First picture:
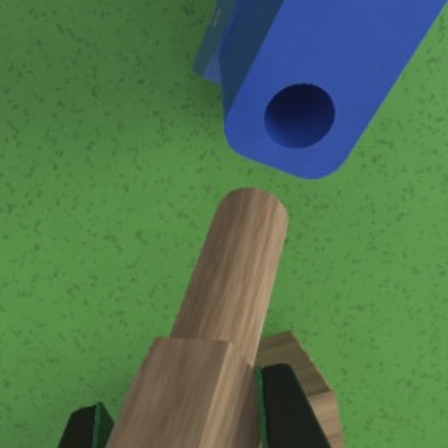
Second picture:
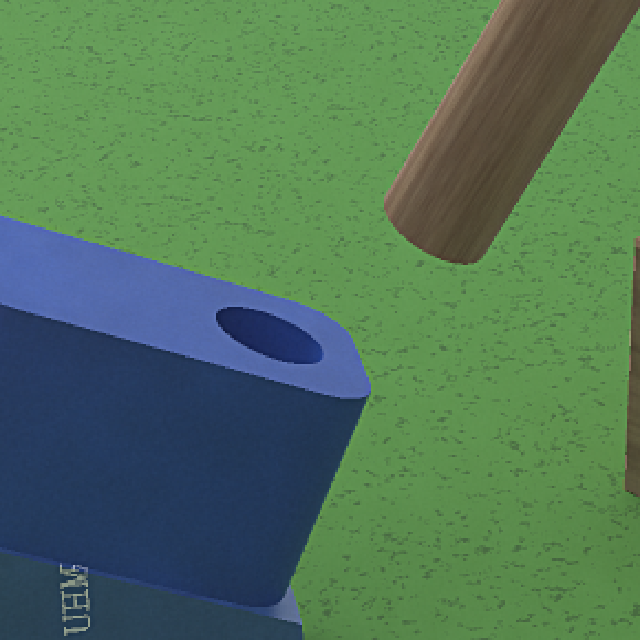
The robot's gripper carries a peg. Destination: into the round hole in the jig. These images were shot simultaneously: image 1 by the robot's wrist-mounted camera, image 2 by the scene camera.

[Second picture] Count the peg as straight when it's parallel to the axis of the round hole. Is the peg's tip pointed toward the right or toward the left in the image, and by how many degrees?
Toward the left, 7.2°

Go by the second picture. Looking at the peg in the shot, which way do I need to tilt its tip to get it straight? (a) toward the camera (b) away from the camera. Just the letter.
a

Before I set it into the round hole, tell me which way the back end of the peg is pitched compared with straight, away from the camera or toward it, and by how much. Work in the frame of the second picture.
Toward the camera by 11.5°

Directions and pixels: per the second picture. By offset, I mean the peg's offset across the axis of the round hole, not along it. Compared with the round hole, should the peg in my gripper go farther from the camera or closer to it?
It should go farther from the camera.

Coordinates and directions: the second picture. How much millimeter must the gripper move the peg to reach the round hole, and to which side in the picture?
16.1 mm to the left

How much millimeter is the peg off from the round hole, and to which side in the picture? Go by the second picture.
16.1 mm to the right

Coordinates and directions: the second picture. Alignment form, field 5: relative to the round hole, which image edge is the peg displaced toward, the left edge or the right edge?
Right edge
